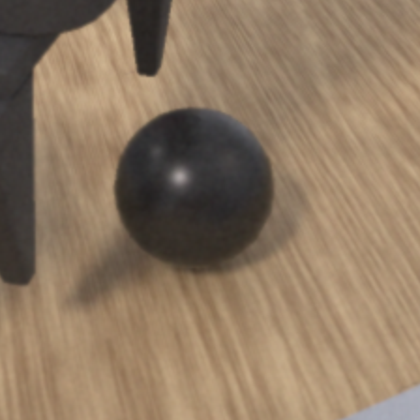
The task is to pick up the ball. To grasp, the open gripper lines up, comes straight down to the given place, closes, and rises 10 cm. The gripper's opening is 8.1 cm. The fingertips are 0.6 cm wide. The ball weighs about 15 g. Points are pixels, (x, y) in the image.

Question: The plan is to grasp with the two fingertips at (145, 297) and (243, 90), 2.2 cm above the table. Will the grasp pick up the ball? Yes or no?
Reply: Yes
